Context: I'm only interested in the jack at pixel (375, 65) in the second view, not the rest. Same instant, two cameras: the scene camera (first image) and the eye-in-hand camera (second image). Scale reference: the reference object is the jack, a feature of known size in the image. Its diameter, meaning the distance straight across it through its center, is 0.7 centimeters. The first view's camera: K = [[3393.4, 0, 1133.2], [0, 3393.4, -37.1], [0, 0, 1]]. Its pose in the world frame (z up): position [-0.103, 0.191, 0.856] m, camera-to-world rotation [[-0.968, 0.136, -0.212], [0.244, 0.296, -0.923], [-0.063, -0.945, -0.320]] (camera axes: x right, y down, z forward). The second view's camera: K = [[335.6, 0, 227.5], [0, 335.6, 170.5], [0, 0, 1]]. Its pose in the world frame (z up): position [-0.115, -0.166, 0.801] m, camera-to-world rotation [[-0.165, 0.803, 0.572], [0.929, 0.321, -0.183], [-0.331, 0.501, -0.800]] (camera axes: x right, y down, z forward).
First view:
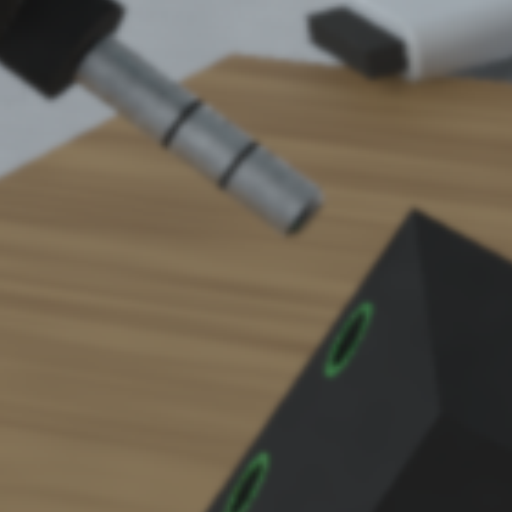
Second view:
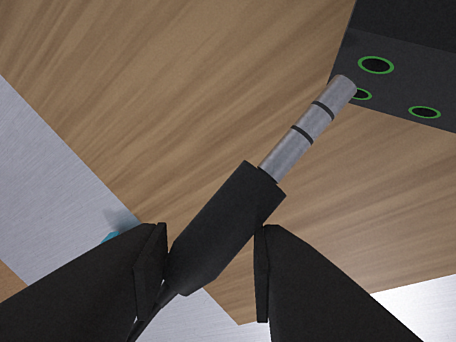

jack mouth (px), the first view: (349, 339)
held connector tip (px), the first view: (310, 218)
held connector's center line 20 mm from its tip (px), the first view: (161, 108)
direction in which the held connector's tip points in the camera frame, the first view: [0.80, 0.60, 0.02]
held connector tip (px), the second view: (348, 81)
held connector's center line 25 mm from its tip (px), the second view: (279, 161)
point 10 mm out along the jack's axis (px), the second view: (363, 101)
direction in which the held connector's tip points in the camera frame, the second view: [0.65, -0.76, 0.03]
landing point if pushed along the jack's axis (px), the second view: (360, 44)
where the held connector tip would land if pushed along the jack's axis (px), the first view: (387, 260)
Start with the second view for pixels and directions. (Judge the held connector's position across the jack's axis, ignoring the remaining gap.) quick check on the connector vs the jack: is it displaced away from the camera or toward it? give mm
toward the camera, 8.5 mm
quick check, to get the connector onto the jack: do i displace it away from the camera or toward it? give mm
away from the camera, 8.5 mm
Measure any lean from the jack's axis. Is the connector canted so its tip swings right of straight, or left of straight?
Right
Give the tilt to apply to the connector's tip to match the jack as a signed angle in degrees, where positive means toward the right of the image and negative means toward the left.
-21°
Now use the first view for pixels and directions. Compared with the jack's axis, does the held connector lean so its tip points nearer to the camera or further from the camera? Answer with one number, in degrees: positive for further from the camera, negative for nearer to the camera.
-20
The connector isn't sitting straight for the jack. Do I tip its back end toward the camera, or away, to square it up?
Toward
